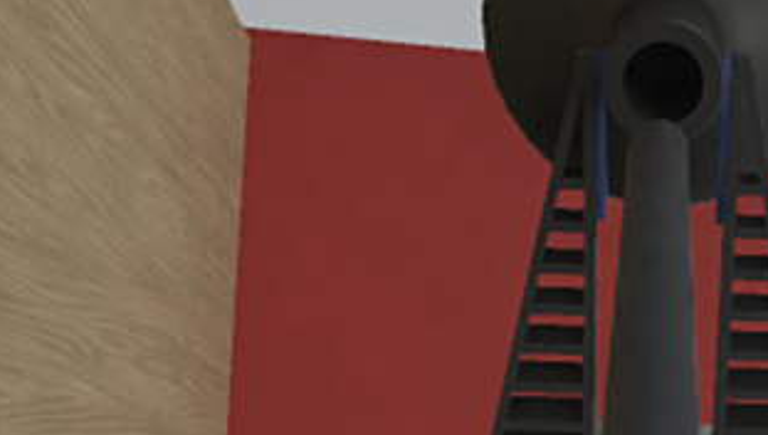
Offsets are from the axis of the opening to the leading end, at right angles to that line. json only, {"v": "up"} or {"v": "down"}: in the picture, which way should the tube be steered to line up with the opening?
{"v": "up"}
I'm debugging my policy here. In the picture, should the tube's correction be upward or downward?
Upward
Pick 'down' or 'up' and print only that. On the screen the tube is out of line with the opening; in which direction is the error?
down
